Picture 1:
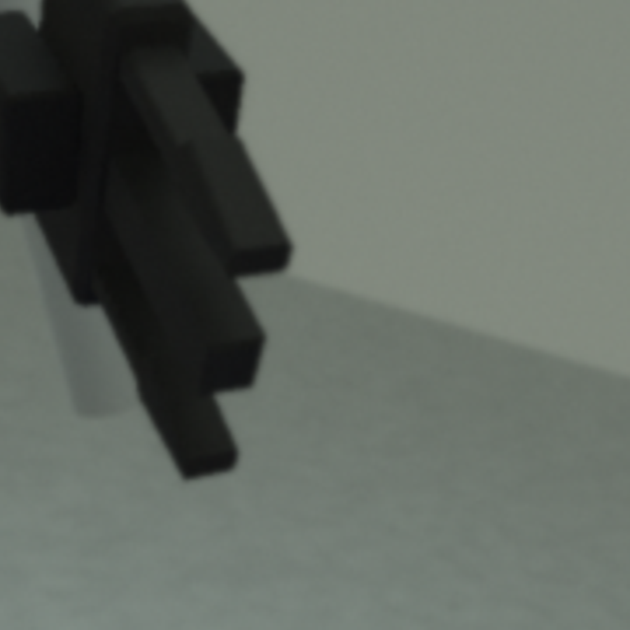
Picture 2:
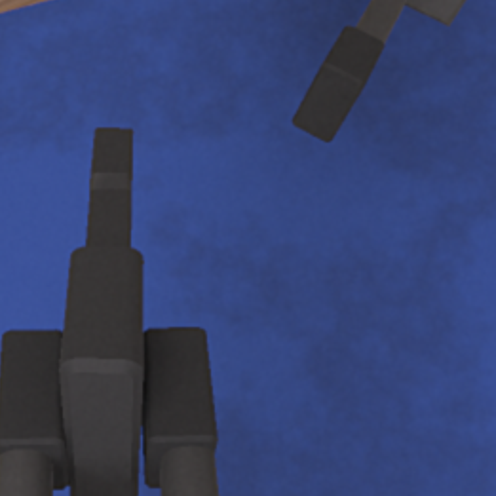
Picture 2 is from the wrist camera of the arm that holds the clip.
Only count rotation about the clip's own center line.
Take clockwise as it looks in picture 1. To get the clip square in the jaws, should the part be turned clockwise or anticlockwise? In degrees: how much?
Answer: 0°
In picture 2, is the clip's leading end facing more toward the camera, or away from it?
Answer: Away
